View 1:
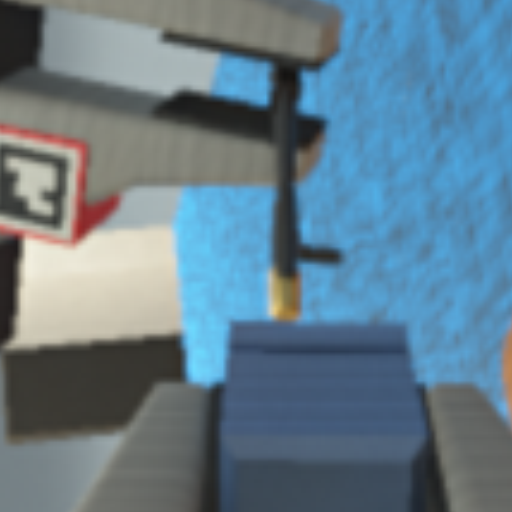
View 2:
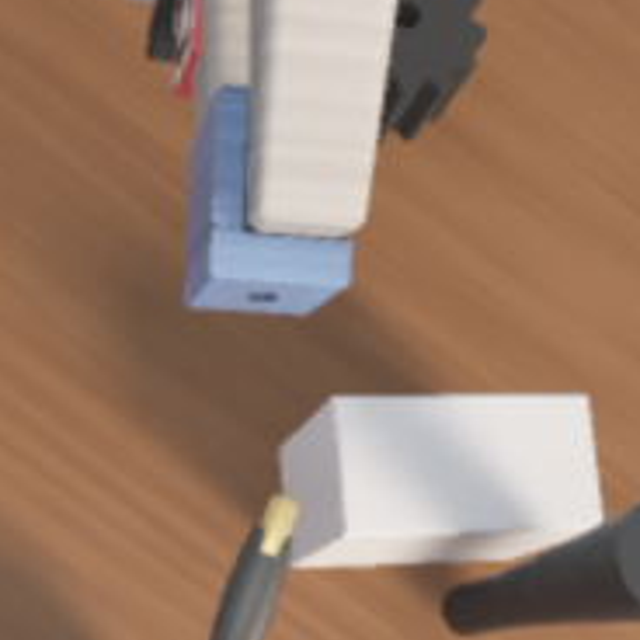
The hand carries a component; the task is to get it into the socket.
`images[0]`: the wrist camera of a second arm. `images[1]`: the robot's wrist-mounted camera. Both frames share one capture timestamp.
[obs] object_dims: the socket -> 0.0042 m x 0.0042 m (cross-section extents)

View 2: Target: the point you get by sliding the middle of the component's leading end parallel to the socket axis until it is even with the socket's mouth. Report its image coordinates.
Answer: (294, 293)
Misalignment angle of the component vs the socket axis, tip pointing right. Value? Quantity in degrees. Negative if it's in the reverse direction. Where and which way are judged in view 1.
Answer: -0.7
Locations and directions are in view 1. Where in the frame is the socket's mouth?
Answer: (316, 398)
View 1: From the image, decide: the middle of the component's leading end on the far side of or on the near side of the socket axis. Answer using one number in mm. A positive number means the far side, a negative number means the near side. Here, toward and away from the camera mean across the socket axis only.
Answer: 3.4
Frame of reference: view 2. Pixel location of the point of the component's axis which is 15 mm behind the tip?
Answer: (247, 604)
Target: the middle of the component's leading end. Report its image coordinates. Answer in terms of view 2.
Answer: (286, 498)
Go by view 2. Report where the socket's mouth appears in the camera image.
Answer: (262, 297)
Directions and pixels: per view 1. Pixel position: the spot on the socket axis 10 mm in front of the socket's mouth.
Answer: (314, 353)
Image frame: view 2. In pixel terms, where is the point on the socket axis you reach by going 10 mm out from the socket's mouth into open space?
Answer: (259, 372)
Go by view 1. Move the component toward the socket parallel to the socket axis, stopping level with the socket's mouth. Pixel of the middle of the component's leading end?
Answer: (286, 429)
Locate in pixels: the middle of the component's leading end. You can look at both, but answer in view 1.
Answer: (285, 315)
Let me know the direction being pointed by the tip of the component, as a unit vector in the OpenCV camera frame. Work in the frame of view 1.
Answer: [0.00, 0.57, -0.82]
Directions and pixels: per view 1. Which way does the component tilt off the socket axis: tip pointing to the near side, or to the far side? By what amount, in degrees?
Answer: Far side, 18.3°
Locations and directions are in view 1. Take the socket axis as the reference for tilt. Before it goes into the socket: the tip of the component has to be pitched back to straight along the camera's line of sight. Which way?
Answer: Toward the lens
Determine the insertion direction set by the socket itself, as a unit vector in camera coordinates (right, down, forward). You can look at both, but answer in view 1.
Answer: [0.00, 0.29, -0.96]
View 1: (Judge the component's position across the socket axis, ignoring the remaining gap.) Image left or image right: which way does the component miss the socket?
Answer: Image left
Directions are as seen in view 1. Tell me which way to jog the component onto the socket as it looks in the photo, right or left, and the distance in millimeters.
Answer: Right, 3.1 millimeters
